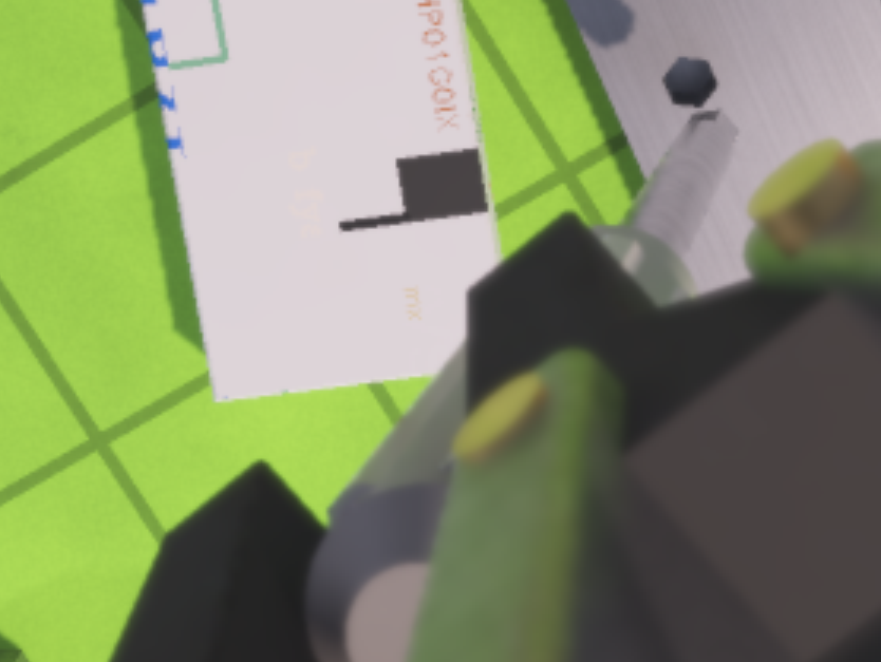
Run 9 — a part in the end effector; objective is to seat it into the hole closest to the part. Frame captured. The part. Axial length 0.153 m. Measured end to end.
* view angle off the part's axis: 10.7°
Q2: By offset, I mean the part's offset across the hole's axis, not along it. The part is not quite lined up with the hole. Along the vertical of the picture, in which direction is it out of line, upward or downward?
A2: Downward
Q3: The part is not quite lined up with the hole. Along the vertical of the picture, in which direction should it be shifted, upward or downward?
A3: Upward
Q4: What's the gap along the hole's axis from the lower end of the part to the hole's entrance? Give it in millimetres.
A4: Can't tell exactly from nearly end-on: roughly 11 to 39 mm. A look from the side would help.
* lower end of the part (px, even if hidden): (711, 135)
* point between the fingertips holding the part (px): (484, 514)
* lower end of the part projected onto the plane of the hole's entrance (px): (702, 104)
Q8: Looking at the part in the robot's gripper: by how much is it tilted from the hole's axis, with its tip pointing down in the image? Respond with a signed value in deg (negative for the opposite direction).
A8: +3.5
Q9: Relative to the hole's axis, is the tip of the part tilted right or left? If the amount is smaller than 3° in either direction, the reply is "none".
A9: right
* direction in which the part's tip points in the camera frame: [0.24, -0.10, 0.97]
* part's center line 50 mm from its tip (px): (665, 217)
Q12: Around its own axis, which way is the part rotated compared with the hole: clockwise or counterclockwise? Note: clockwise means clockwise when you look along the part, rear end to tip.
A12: counterclockwise
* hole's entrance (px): (690, 82)
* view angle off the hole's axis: 12.1°
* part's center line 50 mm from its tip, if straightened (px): (746, 251)
